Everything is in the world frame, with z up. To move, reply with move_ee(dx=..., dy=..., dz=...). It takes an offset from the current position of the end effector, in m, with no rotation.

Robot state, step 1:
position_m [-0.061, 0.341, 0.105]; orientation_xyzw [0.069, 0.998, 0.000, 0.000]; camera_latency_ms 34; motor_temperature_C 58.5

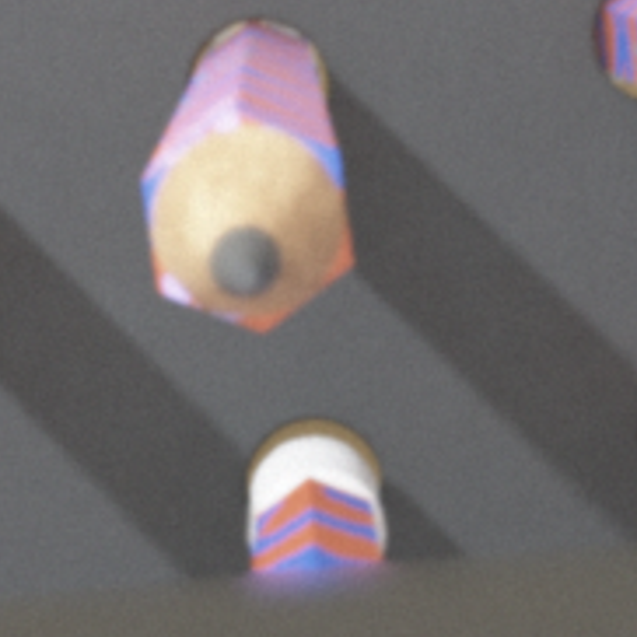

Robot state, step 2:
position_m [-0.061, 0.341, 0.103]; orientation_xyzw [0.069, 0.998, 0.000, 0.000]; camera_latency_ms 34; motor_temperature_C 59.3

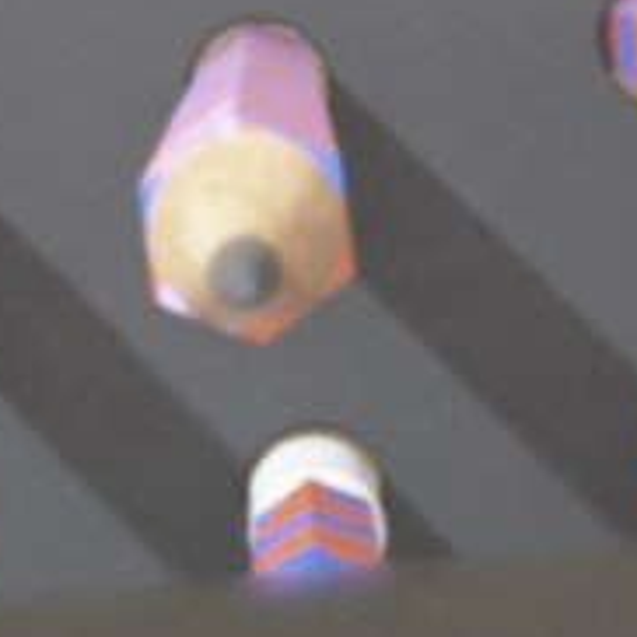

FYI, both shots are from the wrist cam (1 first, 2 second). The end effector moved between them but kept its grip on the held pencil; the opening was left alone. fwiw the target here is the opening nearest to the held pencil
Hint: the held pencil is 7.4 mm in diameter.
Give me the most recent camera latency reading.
34 ms

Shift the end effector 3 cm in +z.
move_ee(dx=0.000, dy=0.000, dz=0.030)

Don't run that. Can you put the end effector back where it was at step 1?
move_ee(dx=0.000, dy=0.000, dz=0.002)
